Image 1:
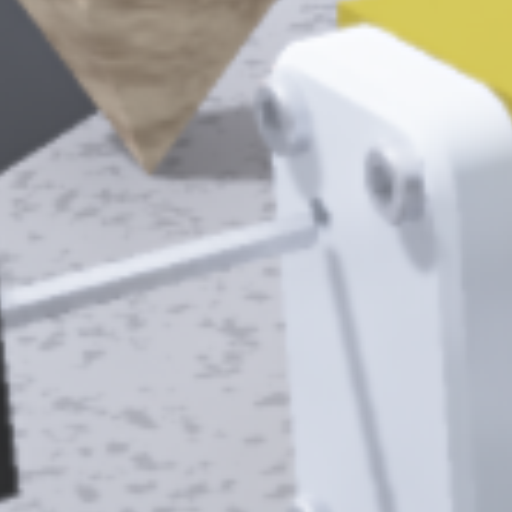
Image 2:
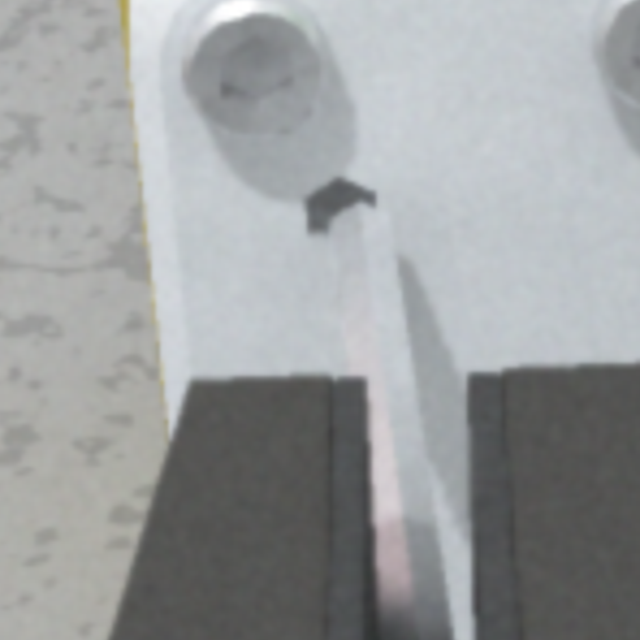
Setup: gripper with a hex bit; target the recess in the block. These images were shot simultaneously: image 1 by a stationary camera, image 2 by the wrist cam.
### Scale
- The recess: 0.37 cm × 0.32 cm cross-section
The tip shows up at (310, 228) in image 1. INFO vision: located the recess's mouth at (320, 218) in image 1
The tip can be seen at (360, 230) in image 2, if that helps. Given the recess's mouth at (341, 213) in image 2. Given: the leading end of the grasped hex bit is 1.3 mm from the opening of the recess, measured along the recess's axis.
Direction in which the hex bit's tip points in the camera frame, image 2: [-0.06, -0.63, 0.77]
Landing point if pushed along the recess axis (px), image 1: (325, 224)
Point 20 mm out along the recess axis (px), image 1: (87, 281)
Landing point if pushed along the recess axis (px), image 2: (358, 217)
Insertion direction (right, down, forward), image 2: [-0.06, -0.63, 0.77]
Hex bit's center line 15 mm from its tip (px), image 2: (384, 404)
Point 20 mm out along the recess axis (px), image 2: (370, 449)
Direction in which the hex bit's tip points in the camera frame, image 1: [0.84, -0.20, 0.51]
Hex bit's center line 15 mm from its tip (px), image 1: (136, 275)
